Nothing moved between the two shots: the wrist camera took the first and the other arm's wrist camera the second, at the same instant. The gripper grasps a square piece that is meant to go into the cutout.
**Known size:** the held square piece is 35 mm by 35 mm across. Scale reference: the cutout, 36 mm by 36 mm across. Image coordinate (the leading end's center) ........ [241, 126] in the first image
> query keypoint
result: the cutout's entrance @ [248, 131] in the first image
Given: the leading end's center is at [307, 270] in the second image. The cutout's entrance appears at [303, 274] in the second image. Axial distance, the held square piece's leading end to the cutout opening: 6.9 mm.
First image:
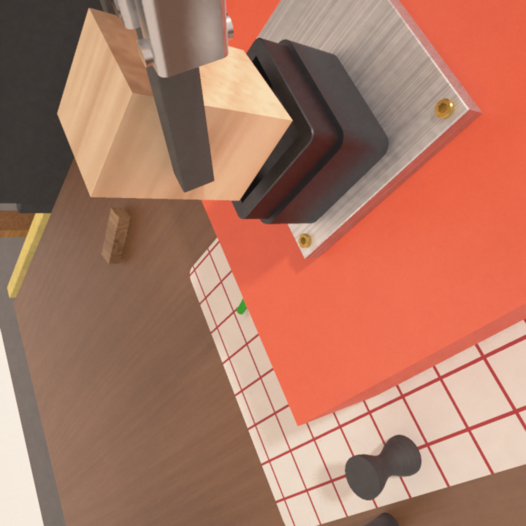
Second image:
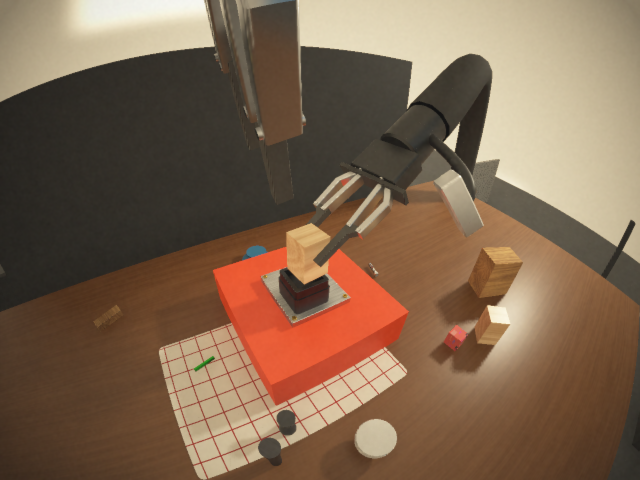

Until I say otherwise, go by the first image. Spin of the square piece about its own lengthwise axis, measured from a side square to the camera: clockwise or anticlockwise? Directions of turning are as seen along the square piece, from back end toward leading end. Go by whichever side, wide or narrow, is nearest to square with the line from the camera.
clockwise

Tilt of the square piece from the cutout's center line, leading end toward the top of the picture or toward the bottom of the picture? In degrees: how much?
0°

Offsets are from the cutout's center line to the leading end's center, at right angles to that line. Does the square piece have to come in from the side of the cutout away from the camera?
No

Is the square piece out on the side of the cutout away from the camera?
No

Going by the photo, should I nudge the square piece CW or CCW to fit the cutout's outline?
Nudge it 6° CW.

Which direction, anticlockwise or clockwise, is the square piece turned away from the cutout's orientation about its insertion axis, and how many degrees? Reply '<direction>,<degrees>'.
anticlockwise,6
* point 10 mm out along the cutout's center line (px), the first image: [226, 128]
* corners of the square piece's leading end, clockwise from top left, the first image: [243, 50], [292, 120], [239, 200], [199, 131]
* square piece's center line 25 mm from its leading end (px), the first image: [177, 117]
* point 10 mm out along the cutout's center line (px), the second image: [303, 268]
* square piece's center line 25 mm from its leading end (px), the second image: [307, 254]
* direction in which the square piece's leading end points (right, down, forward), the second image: [-0.04, 0.83, 0.56]
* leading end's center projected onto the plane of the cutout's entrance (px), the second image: [307, 274]
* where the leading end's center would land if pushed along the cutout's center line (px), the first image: [256, 129]
